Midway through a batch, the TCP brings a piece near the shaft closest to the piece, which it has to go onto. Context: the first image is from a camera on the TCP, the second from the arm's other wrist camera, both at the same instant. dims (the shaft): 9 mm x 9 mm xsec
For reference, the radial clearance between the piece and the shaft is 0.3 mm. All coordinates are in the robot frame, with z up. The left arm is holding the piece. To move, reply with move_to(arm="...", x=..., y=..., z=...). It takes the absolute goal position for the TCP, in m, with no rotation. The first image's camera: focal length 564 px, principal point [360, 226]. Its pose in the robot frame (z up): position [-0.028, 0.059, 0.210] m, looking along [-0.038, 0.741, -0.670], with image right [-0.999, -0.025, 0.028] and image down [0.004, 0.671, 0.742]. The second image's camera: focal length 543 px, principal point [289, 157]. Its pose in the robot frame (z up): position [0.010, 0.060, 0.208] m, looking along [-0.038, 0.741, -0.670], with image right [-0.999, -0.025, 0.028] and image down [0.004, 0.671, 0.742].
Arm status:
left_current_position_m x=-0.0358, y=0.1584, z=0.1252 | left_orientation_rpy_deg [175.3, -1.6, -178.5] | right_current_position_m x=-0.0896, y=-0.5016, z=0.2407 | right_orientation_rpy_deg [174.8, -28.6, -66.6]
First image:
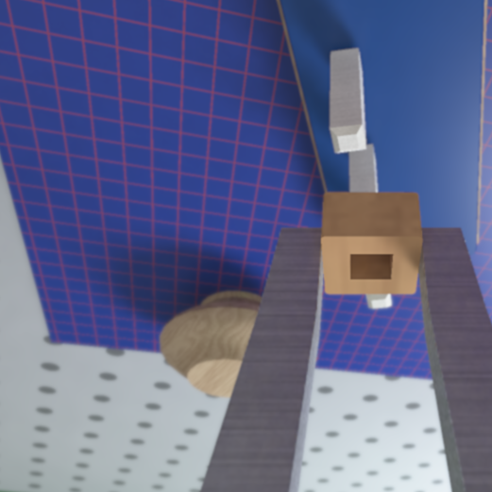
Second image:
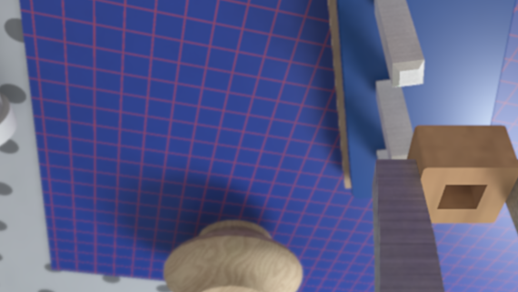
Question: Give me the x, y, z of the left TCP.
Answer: x=-0.0358, y=0.1584, z=0.1252
